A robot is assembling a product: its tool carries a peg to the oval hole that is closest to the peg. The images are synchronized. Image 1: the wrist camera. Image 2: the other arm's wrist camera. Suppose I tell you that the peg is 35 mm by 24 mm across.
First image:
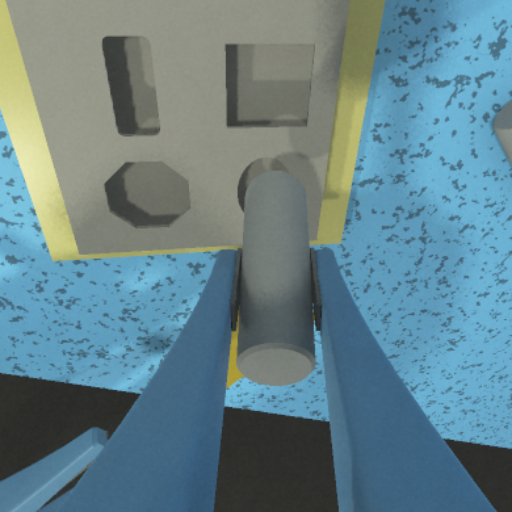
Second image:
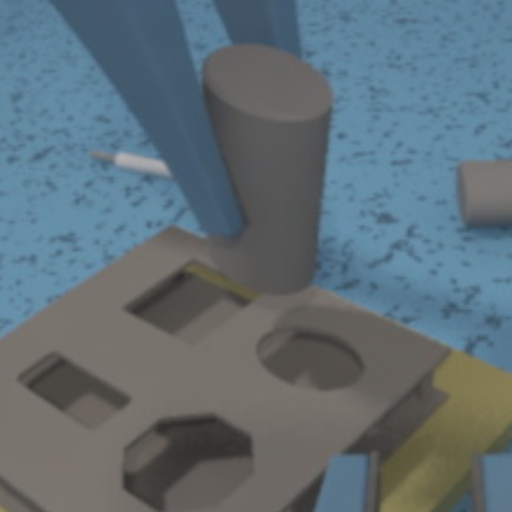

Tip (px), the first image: (275, 199)
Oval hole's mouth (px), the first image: (264, 191)
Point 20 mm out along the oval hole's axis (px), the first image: (270, 217)
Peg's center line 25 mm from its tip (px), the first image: (275, 253)
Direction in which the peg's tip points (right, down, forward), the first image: [0.00, -0.80, 0.60]
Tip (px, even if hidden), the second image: (260, 258)
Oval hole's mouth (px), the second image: (309, 357)
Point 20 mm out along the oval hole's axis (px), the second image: (305, 303)
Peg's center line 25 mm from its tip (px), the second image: (261, 198)
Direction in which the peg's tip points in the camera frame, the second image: [-0.15, 0.53, 0.84]
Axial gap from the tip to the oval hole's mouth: 29.1 mm
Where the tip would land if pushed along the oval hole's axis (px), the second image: (268, 337)
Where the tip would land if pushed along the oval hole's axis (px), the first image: (266, 160)
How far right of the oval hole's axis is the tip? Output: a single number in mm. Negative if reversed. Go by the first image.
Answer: 3.8
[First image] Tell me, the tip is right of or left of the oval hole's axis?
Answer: Right
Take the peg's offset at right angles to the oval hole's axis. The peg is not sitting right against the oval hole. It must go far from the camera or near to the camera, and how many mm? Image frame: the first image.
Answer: Far from the camera, by 15.8 mm.
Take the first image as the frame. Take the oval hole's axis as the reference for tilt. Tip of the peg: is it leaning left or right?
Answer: Right.
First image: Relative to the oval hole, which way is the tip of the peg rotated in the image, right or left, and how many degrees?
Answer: Right, 11 degrees
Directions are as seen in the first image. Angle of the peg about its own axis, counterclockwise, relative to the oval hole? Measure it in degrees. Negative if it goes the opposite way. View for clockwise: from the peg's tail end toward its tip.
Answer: 4
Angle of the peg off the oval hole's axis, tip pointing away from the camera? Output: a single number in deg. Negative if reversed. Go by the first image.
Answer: -13
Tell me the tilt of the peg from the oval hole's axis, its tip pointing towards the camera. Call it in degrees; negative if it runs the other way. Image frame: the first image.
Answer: 13
